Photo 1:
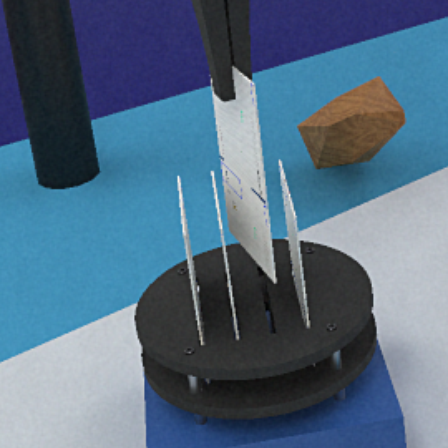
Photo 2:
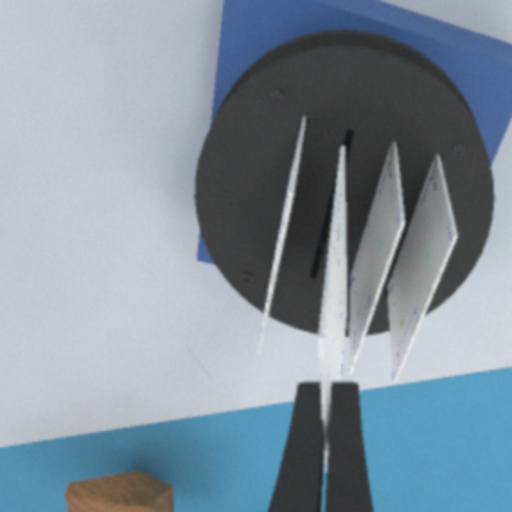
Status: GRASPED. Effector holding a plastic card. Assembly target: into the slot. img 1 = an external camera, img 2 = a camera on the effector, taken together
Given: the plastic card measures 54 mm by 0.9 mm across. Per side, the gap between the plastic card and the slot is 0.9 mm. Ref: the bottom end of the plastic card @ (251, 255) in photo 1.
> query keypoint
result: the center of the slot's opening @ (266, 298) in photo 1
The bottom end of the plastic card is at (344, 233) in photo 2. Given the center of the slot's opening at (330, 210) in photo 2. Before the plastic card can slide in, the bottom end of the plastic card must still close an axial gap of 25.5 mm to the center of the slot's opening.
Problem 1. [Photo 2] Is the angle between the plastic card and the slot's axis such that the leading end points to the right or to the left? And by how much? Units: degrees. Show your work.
Leading end at (344, 233)
50 mm back along its center line: (335, 333)
If it were straight, that would be at (341, 330)
The difference has a component of 5.7 px to the left
At about 3.92 px/mm, that's 5.7 / 3.92 = 1.5 mm
Its rear end leans asin(1.5 / 50) = 2° that way, so its leading end points to the right
=> Right, 2 deg
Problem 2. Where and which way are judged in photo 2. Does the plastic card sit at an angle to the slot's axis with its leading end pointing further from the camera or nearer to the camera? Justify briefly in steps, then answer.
Leading end at (344, 233)
50 mm back along its center line: (335, 333)
If it were straight, that would be at (341, 330)
The difference has a component of 4.2 px further from the camera
At about 3.19 px/mm, that's 4.2 / 3.19 = 1.3 mm
Its rear end leans asin(1.3 / 50) = 1° that way, so its leading end points nearer to the camera
=> Nearer
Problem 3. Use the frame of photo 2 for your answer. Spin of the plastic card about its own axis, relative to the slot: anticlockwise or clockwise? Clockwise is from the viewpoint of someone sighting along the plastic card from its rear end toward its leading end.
Anticlockwise
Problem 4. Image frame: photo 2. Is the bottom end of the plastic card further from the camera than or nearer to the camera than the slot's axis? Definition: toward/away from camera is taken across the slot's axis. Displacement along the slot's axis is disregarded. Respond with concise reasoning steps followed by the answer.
Photo 2: leading end at (344, 233), slot at (330, 210)
Photo 1: leading end at (251, 255), slot at (266, 298)
Let g be the gap along the axis, d the offset away from photo 2's camera, and s the offset to the right in photo 2
s ≈ 5.0 mm
In photo 2 it looks 6.3 mm out along the axis: 0.44 g + 0.9 d - 0.02 s = 6.3
In photo 1 it looks 18.5 mm out along the axis: 0.85 g + 0.51 d - 0.12 s = 18.5
Solving: g = 25.8 mm, d = -5.5 mm
=> Nearer
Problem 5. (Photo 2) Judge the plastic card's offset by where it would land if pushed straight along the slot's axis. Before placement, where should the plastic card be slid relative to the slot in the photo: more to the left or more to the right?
It should be slid more to the left.
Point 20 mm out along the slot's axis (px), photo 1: (260, 258)
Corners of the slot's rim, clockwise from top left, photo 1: (256, 266), (262, 265), (276, 332), (270, 334)
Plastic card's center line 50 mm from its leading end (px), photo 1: (239, 146)
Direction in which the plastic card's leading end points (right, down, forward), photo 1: [0.09, 0.93, 0.35]
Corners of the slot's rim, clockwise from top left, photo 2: (346, 128), (355, 130), (316, 279), (309, 277)
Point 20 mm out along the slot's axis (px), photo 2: (328, 239)
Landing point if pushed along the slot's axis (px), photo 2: (345, 196)
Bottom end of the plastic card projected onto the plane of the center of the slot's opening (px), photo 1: (259, 307)
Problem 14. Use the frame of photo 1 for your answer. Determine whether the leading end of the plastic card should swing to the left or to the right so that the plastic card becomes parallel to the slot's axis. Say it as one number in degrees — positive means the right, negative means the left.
1
